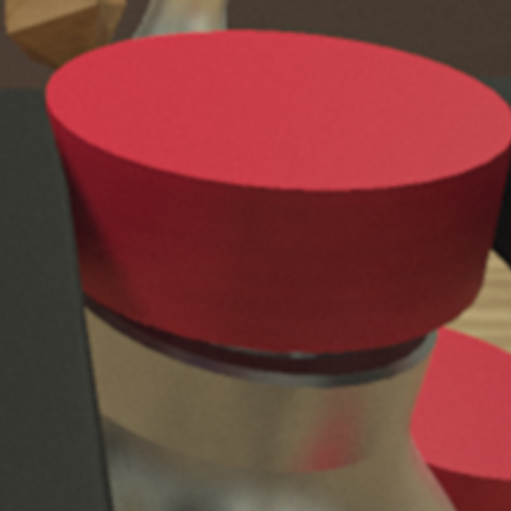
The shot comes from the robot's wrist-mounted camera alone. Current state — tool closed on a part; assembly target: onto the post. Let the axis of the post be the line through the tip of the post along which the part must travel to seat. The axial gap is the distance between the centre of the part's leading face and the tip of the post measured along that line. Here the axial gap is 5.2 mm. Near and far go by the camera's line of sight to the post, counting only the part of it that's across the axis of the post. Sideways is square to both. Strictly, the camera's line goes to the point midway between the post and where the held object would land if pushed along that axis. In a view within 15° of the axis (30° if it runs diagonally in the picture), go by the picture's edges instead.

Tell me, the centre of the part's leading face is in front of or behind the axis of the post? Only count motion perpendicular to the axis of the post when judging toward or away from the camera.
in front
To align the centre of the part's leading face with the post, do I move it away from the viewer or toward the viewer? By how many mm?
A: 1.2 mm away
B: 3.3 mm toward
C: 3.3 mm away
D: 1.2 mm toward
A
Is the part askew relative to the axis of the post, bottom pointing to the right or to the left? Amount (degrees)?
6 deg right
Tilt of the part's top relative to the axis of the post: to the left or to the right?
left
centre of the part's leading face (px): [252, 239]
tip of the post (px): [242, 269]
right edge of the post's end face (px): [432, 315]
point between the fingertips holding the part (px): [247, 148]
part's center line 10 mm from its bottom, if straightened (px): [269, 166]
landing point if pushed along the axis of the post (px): [244, 274]
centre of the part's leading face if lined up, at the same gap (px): [250, 234]
